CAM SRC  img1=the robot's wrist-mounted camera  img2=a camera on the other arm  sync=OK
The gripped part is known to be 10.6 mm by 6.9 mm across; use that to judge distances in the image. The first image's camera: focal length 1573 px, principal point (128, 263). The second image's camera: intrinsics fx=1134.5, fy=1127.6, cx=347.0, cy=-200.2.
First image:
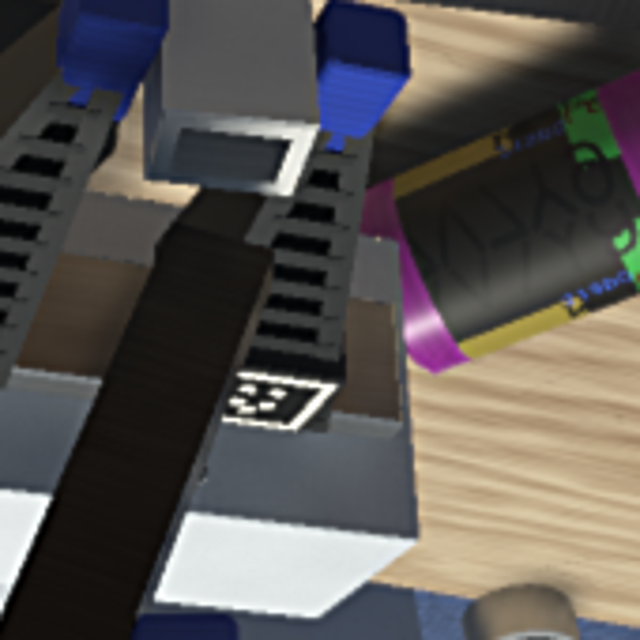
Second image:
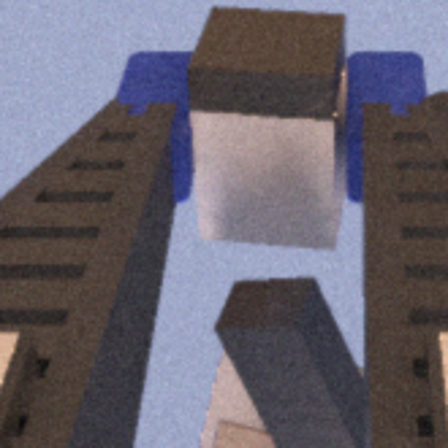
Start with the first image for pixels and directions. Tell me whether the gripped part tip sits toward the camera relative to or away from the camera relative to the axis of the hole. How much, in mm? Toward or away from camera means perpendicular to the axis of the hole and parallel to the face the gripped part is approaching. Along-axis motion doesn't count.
6.5 mm away

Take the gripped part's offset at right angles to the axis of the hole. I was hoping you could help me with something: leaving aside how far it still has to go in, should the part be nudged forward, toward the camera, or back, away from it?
forward

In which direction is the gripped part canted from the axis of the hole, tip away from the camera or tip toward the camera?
Away

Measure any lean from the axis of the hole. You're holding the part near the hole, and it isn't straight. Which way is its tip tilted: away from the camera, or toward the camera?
away

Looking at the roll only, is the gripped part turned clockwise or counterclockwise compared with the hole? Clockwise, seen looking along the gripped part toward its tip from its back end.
Counterclockwise

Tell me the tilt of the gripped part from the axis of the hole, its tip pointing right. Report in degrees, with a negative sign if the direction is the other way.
+19

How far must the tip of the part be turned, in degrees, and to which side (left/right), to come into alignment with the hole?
19 degrees, left
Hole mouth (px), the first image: (229, 156)
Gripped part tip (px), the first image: (221, 256)
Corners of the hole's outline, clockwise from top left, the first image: (180, 127), (293, 139), (275, 183), (167, 172)
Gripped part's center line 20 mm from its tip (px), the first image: (155, 419)
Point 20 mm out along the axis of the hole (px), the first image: (234, 330)
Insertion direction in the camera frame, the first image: [0.01, -0.84, 0.55]
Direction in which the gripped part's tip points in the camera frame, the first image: [0.34, -0.75, 0.56]
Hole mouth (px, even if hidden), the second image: (276, 210)
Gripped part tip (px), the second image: (264, 302)
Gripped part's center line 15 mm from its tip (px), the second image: (310, 394)
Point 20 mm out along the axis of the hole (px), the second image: (281, 335)
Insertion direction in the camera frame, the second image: [-0.01, -0.92, -0.39]
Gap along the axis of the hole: 7.5 mm
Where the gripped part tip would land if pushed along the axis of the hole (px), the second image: (261, 252)
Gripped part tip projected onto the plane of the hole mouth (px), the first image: (220, 195)
